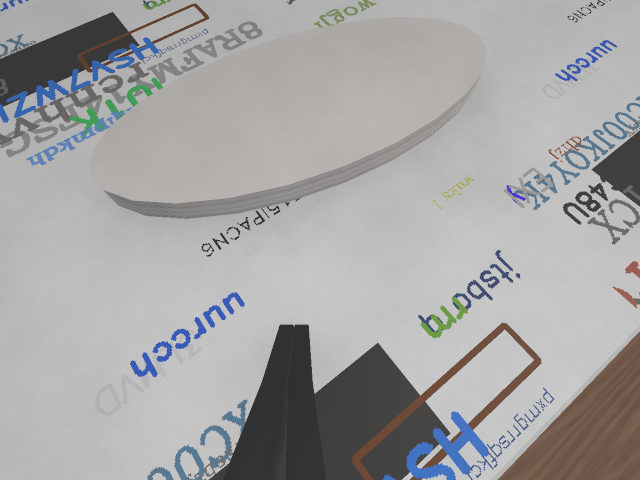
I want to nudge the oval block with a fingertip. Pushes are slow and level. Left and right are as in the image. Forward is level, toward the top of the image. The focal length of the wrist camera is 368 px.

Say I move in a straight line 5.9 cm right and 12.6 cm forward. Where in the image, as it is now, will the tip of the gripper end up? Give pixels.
[420, 82]

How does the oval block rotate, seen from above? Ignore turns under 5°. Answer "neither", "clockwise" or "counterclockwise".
counterclockwise

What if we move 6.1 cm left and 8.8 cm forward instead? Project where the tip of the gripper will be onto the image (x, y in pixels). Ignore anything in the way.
[167, 143]

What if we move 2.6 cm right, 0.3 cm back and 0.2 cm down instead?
[369, 349]
